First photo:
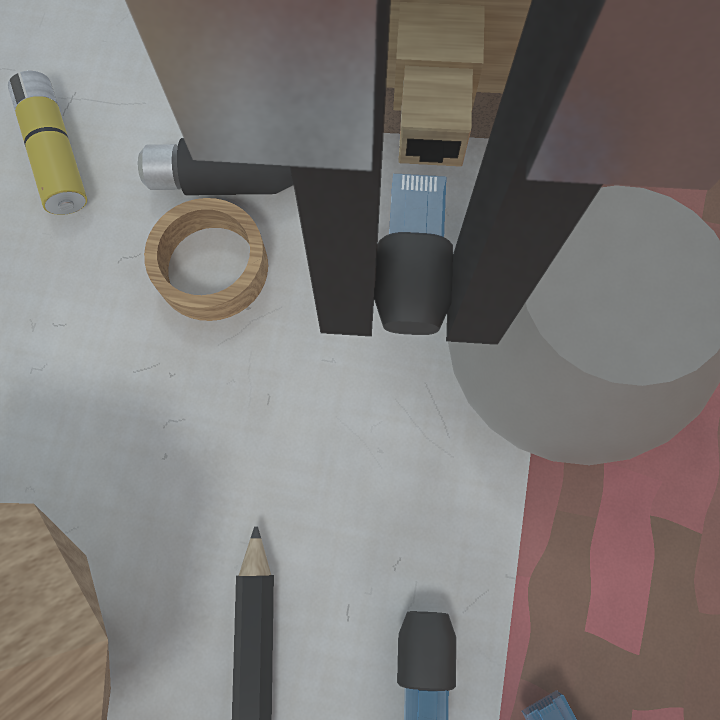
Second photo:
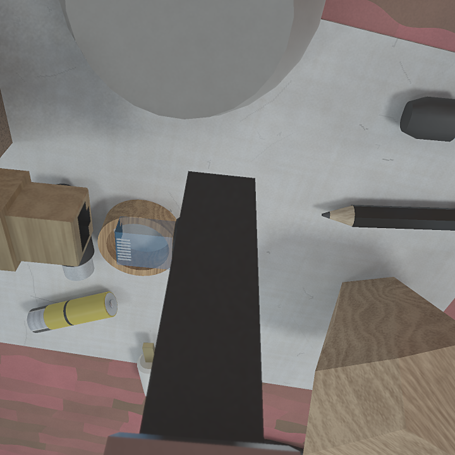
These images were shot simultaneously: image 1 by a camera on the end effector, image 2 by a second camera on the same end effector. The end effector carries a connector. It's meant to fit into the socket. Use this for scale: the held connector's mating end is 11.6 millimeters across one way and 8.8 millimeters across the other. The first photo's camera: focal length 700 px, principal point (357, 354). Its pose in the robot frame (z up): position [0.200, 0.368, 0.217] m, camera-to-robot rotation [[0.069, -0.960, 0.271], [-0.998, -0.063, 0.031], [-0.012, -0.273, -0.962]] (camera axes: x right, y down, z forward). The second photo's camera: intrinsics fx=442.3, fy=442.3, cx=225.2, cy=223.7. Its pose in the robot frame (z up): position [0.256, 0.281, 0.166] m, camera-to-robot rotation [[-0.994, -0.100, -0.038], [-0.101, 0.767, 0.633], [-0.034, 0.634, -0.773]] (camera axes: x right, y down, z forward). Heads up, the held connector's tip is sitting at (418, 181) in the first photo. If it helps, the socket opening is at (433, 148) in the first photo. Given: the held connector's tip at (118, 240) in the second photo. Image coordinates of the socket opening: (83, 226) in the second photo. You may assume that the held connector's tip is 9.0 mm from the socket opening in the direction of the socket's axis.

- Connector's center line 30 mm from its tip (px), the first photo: (412, 309)
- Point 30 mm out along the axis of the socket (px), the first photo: (427, 271)
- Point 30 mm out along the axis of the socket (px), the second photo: (197, 238)
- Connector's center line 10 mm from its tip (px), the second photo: (155, 244)
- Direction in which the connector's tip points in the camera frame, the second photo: [-0.99, -0.10, -0.04]
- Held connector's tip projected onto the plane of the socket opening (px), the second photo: (84, 237)
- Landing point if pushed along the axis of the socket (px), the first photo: (420, 146)

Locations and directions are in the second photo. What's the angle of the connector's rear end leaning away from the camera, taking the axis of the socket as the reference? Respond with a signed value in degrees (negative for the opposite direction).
0

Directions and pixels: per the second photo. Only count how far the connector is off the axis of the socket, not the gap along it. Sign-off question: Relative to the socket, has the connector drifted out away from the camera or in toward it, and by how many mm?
Out away from the camera, 1.4 mm

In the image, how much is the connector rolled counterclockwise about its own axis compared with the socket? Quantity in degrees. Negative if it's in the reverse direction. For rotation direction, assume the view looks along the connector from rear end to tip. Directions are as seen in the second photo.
0
